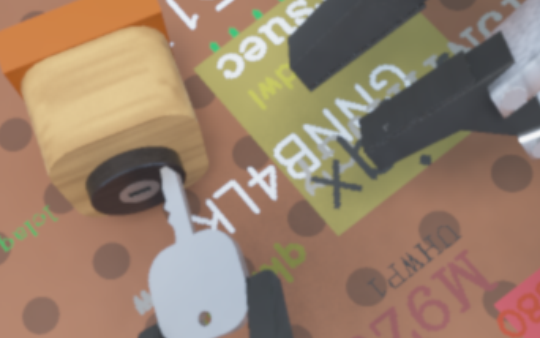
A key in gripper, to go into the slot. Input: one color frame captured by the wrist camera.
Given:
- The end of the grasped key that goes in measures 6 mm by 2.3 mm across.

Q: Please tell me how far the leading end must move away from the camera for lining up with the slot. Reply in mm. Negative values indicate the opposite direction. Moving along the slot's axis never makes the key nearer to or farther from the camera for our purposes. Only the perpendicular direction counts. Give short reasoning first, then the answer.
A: Leading end at (165, 169), slot at (139, 191)
Gap along the axis ≈ 2.3 mm
Pushed straight in, it lands at (162, 161)
Its miss has a component of 20.5 px toward the camera
Scale that way ≈ 1.62 px/mm
Offset = 20.5 / 1.62 = 12.7 mm
=> +12.7

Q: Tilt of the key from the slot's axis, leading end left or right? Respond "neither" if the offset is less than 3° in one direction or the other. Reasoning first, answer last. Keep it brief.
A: Leading end at (165, 169)
30 mm back along its center line: (194, 272)
If it were straight, that would be at (202, 270)
The difference has a component of 7.9 px left
At about 3.88 px/mm, that's 7.9 / 3.88 = 2.0 mm
Its back end leans asin(2.0 / 30) = 4° that way, so its leading end points right
=> right

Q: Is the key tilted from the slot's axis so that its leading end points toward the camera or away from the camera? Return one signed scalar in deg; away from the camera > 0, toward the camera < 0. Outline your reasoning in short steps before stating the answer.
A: If it were straight, the key would be seen about 64° from end-on
It's seen about 62° from end-on
Its back end leans 64 - 62 = 2° toward the camera, so its leading end points away from the camera
=> +2

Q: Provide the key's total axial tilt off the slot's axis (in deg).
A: 4°
